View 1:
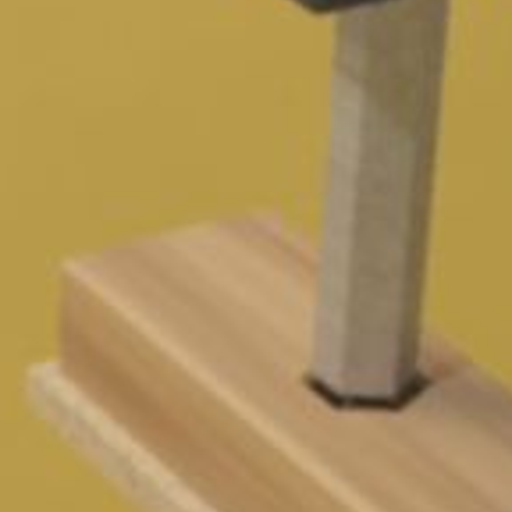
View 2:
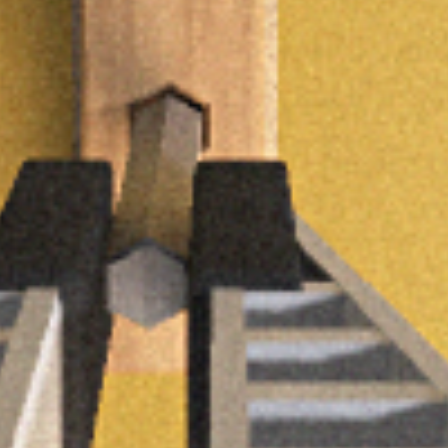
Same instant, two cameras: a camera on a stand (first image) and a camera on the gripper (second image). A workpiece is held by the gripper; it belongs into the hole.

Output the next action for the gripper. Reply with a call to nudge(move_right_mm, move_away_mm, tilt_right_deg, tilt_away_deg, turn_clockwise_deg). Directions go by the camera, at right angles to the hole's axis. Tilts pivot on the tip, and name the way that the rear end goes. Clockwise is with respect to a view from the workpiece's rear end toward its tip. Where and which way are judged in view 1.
nudge(0.2, -0.2, 0, 0, 0)
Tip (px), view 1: (363, 378)
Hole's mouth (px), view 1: (366, 381)
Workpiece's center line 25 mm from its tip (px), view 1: (388, 64)
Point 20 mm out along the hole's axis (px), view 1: (385, 133)
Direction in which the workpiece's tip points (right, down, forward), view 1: [0.00, 0.83, 0.56]
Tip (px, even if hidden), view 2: (169, 129)
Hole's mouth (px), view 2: (168, 126)
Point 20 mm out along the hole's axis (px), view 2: (161, 184)
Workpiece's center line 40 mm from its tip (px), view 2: (150, 265)
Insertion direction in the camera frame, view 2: [0.00, -0.13, 0.99]
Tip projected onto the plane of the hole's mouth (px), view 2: (169, 129)
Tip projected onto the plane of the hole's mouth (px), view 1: (363, 380)
